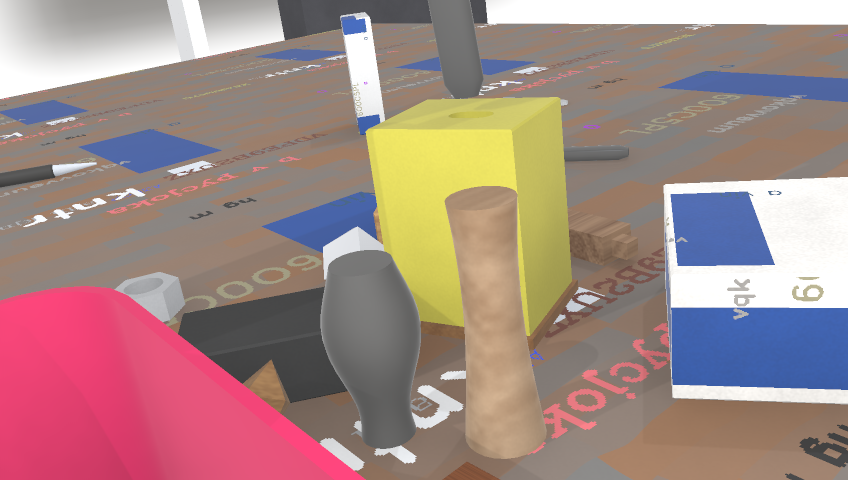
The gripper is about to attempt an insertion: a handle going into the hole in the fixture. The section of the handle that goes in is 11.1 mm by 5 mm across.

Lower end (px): (466, 96)
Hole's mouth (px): (471, 114)
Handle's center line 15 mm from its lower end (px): (456, 40)
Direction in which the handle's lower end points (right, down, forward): [0.20, 0.93, 0.31]
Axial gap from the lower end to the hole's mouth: 4.4 mm
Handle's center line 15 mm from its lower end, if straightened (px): (460, 39)
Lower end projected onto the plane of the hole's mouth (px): (468, 113)
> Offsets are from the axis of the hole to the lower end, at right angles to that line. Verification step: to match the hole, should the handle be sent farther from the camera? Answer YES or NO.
NO
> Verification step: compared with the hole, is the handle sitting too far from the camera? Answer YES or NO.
YES
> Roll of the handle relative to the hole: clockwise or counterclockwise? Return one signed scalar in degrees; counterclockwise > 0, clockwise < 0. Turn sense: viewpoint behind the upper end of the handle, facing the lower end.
2.7
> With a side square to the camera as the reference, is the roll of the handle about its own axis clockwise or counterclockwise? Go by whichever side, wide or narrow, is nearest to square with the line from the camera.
Clockwise
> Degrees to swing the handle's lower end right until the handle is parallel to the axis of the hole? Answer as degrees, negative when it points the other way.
-4.5
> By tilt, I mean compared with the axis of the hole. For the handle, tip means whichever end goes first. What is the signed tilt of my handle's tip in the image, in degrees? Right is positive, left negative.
4.5°
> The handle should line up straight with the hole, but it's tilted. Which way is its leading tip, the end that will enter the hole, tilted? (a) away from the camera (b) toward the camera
b
